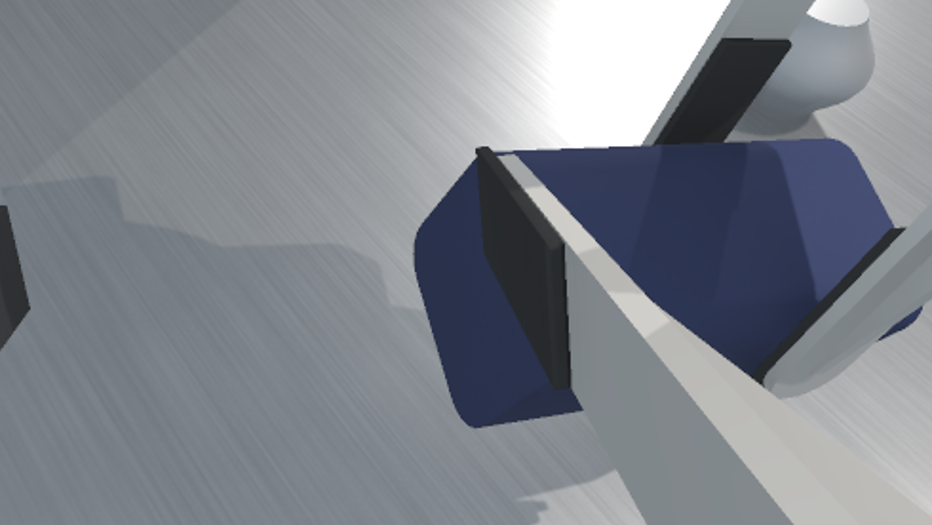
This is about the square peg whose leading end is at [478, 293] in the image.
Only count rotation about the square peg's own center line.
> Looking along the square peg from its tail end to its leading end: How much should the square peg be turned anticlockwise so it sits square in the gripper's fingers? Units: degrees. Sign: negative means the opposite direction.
-15

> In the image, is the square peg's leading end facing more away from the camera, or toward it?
Toward

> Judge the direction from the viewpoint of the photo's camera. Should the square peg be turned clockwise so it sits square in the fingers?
No
